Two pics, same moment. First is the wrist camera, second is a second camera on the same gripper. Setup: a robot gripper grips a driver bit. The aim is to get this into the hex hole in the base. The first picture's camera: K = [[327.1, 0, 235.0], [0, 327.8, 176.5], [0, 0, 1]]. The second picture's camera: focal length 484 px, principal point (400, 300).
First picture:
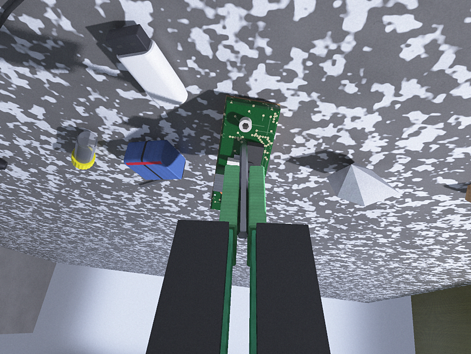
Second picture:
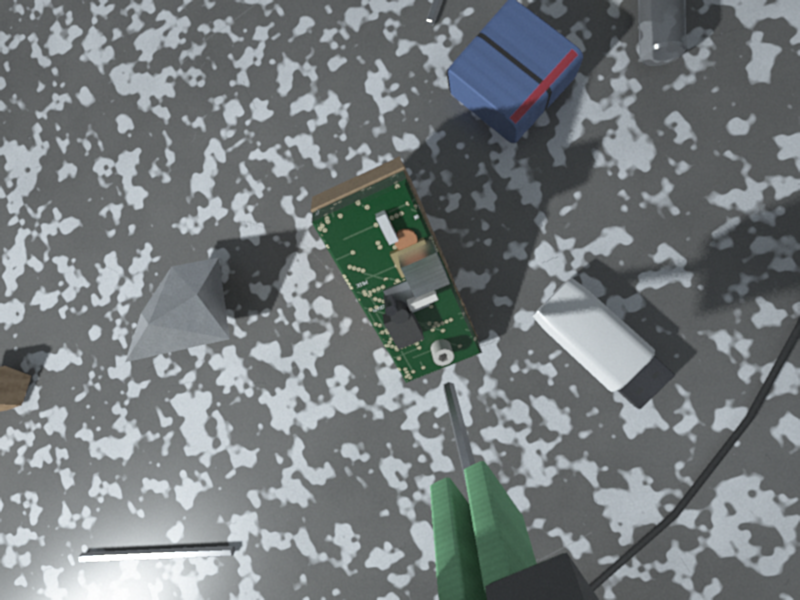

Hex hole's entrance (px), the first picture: (245, 126)
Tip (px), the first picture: (243, 147)
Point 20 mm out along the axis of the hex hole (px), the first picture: (244, 141)
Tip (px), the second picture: (448, 385)
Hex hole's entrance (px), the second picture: (443, 357)
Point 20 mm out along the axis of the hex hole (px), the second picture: (456, 402)
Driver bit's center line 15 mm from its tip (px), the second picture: (458, 426)
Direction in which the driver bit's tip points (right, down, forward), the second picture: [-0.09, -0.54, 0.84]
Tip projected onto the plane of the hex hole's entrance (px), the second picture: (438, 348)
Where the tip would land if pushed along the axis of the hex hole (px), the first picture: (244, 134)
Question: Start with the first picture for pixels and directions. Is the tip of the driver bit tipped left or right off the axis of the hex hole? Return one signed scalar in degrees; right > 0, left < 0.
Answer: -0.7
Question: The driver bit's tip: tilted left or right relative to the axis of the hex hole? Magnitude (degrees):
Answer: Left, 0.7°
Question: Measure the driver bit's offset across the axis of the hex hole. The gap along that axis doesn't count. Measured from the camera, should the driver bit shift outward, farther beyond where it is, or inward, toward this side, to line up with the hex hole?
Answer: Inward
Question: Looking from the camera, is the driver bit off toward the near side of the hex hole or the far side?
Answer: Far side
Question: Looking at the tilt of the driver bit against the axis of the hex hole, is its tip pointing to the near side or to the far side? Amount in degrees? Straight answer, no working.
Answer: Near side, 0.5°
